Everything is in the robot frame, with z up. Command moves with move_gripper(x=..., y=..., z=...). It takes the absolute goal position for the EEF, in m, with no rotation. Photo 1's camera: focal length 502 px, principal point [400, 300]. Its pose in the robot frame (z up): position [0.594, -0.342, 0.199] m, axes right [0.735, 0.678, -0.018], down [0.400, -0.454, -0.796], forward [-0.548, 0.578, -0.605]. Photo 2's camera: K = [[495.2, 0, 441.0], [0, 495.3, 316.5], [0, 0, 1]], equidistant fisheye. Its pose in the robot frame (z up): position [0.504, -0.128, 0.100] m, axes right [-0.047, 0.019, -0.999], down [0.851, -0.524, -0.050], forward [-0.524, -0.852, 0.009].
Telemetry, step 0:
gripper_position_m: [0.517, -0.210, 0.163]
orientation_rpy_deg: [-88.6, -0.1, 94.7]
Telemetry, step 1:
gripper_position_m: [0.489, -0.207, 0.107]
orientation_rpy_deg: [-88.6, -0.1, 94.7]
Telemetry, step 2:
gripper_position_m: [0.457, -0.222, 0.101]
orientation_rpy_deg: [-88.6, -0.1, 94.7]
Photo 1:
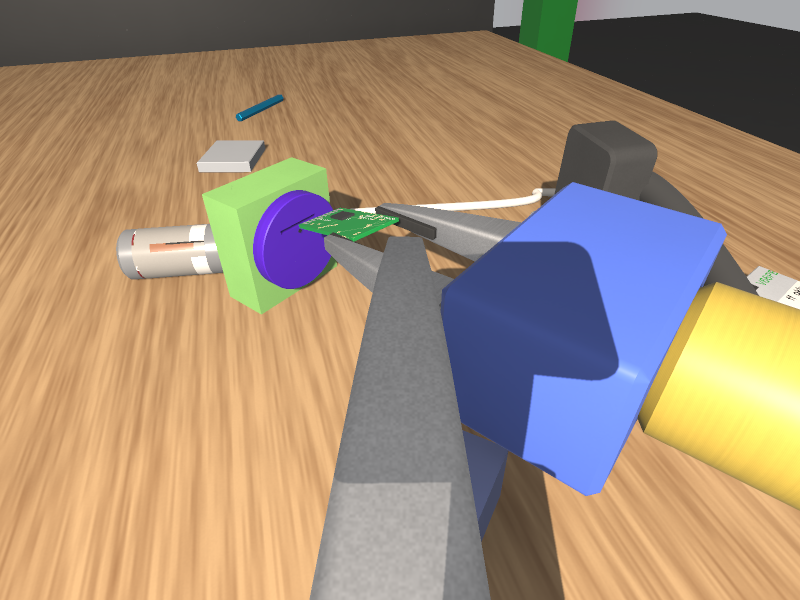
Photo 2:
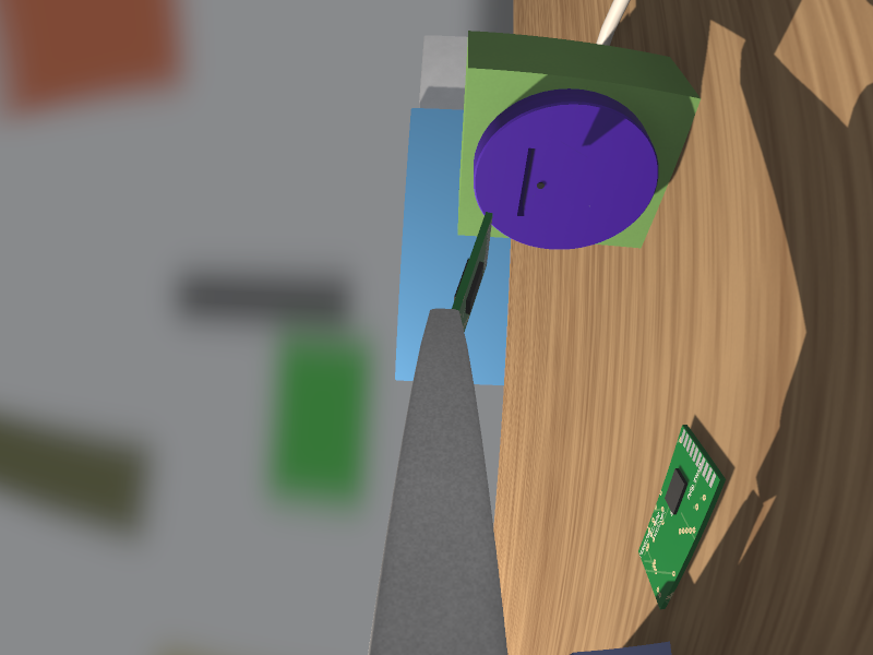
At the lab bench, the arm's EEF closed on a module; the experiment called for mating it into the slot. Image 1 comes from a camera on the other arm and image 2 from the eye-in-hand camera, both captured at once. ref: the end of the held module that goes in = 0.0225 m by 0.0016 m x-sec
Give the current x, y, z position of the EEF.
[0.457, -0.222, 0.101]
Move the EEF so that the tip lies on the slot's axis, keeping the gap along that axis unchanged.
move_gripper(x=0.457, y=-0.219, z=0.090)
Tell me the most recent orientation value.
[-88.6, -0.1, 94.7]
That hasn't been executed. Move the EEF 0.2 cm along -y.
move_gripper(x=0.457, y=-0.224, z=0.101)
